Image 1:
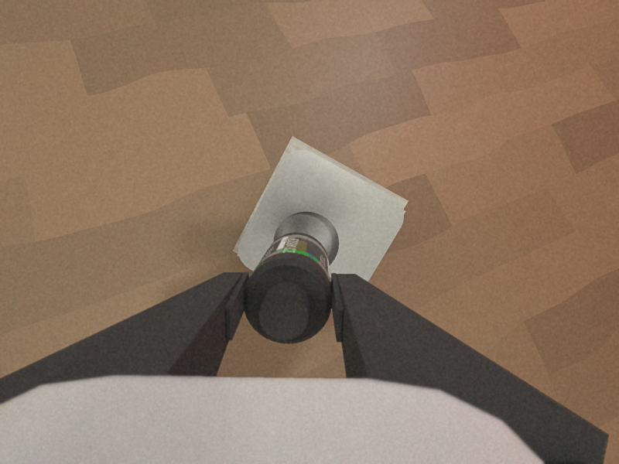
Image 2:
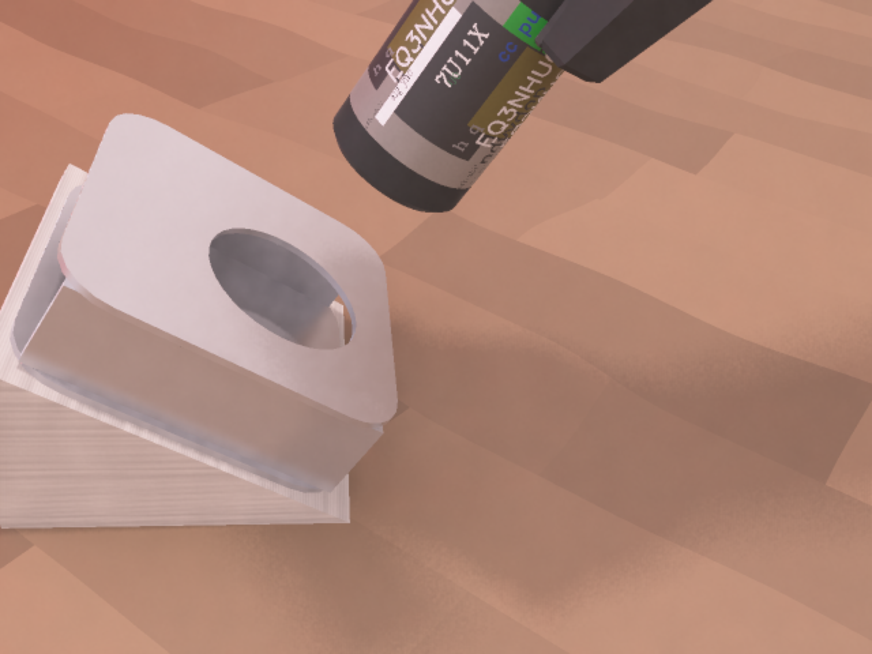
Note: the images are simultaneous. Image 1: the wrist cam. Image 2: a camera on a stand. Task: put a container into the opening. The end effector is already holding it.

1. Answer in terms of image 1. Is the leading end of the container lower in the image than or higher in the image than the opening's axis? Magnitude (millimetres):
0.2 mm higher
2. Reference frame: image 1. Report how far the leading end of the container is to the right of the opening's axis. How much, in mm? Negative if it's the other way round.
-4.2
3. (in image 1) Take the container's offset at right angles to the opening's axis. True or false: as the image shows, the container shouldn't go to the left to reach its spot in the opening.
True
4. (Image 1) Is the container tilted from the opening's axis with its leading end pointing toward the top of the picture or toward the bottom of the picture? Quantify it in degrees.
2.4° down
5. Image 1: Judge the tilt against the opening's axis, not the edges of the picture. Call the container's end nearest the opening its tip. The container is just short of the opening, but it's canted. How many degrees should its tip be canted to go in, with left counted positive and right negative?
+1.6°
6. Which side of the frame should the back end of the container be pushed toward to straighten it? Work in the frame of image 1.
Right
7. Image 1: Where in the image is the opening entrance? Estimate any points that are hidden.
(306,244)
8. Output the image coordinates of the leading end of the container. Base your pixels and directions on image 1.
(296,263)
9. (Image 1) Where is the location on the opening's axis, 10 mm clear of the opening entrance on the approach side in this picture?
(306,248)
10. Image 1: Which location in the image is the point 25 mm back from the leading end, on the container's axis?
(293,277)
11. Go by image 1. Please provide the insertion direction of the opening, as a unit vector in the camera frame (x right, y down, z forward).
[0.00, -0.21, 0.98]
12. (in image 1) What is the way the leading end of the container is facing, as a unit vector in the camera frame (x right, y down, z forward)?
[0.03, -0.16, 0.99]
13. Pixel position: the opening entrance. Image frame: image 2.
(285,286)
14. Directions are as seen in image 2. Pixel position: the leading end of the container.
(391,167)
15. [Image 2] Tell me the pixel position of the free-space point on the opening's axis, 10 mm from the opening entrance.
(308,256)
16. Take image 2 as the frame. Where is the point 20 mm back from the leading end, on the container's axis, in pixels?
(446,93)
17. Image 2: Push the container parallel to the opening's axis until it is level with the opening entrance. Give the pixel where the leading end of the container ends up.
(291,299)
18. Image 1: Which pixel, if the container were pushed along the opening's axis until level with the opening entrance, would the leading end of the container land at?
(299,243)
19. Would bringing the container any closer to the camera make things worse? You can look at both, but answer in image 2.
Yes
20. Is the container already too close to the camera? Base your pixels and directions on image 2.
Yes
